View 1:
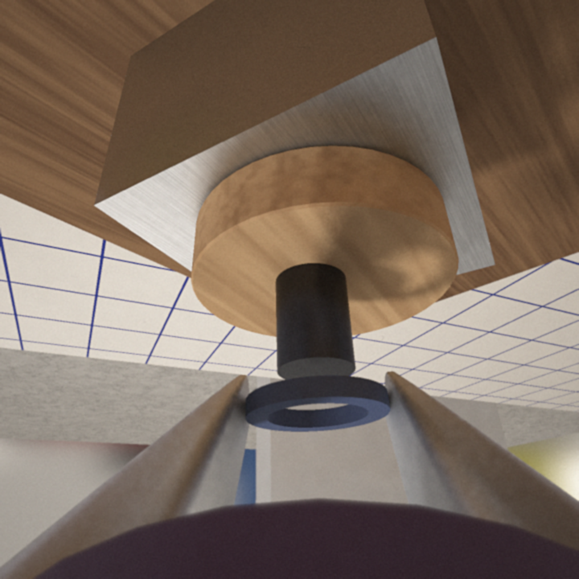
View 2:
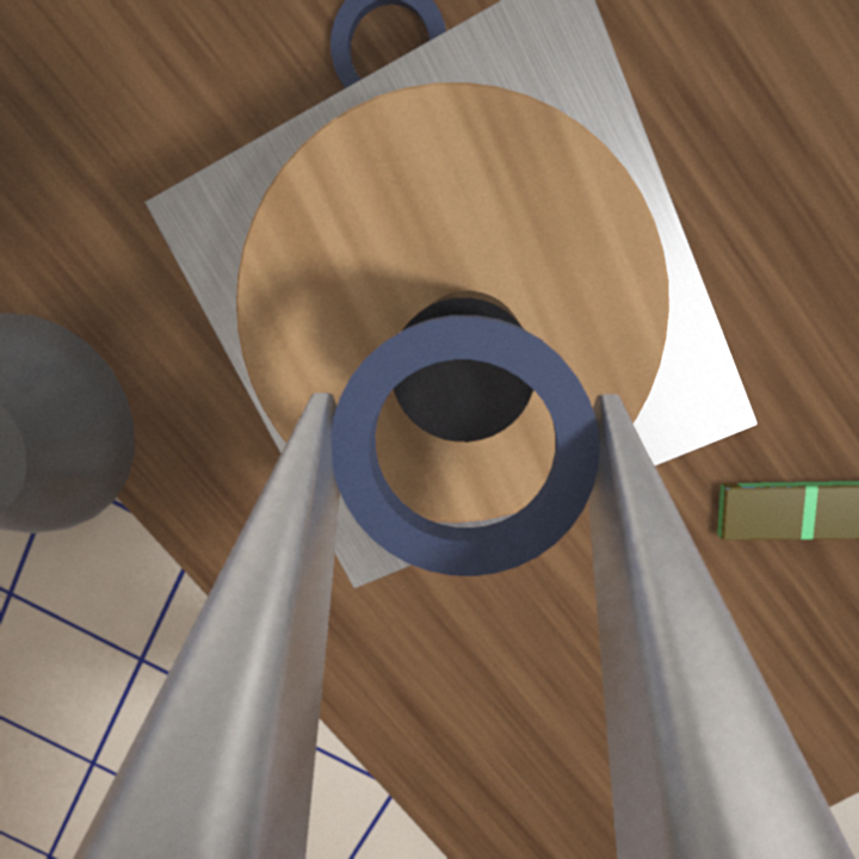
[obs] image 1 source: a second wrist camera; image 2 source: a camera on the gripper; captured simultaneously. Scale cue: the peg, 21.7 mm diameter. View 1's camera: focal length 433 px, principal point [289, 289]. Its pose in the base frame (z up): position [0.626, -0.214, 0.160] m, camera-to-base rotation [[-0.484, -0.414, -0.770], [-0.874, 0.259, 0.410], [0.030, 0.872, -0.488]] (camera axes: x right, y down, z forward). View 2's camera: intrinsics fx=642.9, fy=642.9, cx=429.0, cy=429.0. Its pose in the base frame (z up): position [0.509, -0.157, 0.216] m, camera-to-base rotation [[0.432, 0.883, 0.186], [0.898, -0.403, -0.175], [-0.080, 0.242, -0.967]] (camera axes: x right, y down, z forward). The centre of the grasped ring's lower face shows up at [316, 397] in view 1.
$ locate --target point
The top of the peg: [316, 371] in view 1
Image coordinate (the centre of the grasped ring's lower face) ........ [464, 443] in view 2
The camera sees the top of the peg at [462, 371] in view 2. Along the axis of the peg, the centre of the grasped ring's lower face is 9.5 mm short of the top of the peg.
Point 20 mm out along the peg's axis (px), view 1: [321, 447]
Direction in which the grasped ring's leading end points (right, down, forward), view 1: [-0.05, -0.87, 0.49]
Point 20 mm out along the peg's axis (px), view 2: [457, 398]
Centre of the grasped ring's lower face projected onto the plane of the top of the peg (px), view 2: [465, 427]
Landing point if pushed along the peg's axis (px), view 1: [314, 360]

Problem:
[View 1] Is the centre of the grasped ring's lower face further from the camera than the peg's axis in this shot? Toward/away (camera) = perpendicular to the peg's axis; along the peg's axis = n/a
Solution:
No

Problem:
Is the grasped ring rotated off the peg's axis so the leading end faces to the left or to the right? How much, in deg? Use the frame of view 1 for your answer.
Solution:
1° left

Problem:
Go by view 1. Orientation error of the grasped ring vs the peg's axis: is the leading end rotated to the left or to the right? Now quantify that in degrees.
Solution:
1° left

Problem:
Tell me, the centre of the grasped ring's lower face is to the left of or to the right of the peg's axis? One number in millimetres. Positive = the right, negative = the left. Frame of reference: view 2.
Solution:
1

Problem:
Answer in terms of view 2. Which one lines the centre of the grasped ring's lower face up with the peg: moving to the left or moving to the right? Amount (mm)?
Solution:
1 mm left
